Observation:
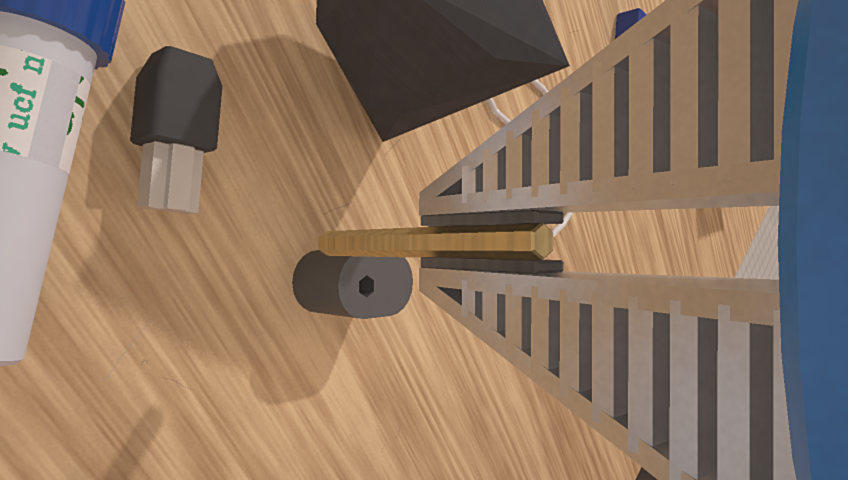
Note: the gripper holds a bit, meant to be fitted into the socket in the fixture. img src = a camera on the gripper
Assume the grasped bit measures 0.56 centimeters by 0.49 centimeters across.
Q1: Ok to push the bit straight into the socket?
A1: No. Tilt the bit's tail end 8° away from the camera, pivoting on its leading end. Move the bit 10.2 mm down in the image and 25.3 mm away from the camera. Then guide it straight in.

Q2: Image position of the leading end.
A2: (327, 243)

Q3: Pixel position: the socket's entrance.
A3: (366, 286)

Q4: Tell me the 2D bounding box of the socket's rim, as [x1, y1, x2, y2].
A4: [359, 275, 374, 297]

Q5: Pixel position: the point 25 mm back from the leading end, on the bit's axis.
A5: (390, 242)

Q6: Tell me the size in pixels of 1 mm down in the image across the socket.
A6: 3.7

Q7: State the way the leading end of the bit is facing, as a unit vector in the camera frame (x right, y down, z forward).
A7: [-0.62, 0.01, 0.79]

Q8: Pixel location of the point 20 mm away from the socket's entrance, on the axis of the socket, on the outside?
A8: (418, 290)

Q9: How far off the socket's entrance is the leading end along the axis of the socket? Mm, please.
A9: 14.7 mm

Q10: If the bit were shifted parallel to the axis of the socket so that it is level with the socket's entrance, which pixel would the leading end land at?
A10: (290, 243)
